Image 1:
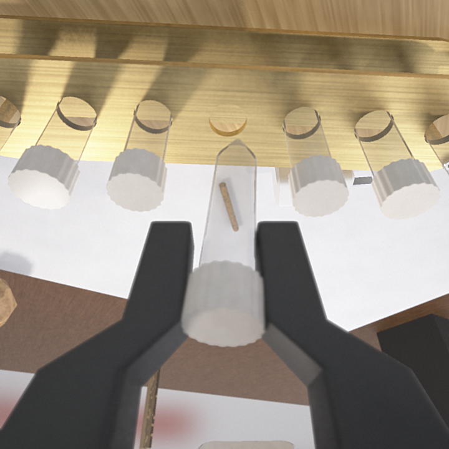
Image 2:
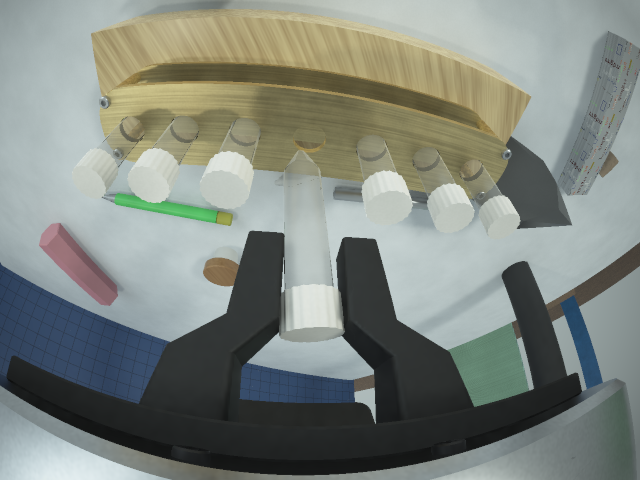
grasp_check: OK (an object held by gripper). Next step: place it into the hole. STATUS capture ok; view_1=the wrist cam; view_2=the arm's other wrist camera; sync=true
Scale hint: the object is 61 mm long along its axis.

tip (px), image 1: [237, 143]
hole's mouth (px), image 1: [227, 120]
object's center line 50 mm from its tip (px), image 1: [226, 278]
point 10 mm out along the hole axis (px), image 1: [228, 140]
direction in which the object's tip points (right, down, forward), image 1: [0.07, -0.71, 0.70]
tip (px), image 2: [300, 153]
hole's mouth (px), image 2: [309, 138]
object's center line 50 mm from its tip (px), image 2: [309, 292]
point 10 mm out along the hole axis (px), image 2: [309, 153]
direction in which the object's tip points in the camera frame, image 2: [-0.06, -0.83, 0.55]
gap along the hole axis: 11.0 mm
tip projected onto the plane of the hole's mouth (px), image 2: [301, 137]
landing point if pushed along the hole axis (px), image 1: [237, 121]
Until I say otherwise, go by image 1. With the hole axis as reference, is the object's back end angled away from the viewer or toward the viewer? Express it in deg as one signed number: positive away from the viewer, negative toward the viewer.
-6
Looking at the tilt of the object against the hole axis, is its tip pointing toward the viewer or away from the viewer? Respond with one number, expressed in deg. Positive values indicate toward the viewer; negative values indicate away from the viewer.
-6
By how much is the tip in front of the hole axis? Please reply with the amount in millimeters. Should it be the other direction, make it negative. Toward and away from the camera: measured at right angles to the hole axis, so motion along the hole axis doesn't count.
-0.5
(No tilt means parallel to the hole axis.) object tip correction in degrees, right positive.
-4
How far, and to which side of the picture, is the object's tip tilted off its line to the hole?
4° to the right
